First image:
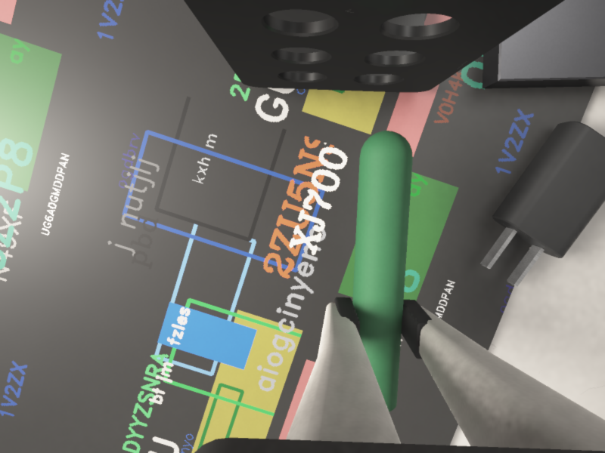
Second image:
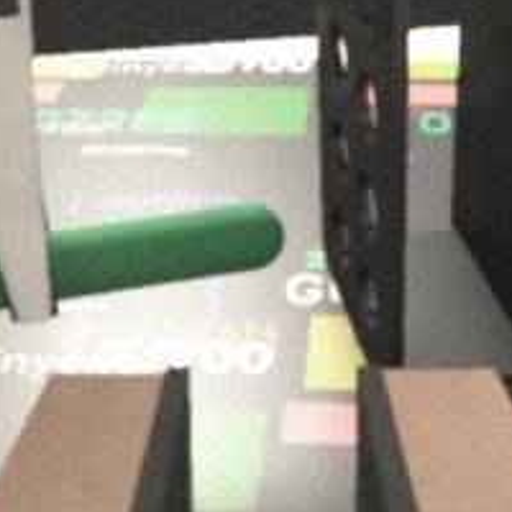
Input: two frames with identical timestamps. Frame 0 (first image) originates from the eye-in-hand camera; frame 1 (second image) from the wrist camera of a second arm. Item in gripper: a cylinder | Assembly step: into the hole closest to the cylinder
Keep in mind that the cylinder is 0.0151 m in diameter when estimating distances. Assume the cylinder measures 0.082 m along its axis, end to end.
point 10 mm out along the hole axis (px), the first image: (391, 97)
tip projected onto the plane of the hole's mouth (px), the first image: (391, 62)
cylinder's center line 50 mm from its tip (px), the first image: (377, 300)
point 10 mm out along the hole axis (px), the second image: (322, 213)
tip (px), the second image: (283, 232)
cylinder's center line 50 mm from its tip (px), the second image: (56, 266)
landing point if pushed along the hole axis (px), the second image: (366, 219)
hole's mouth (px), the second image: (366, 206)
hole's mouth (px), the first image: (394, 59)
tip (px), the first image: (387, 131)
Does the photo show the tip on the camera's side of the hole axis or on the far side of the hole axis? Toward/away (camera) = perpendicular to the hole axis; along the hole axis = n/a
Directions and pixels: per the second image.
far side
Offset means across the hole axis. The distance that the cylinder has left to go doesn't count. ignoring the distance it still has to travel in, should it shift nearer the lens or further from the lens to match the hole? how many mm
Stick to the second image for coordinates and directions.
nearer the lens, 2 mm
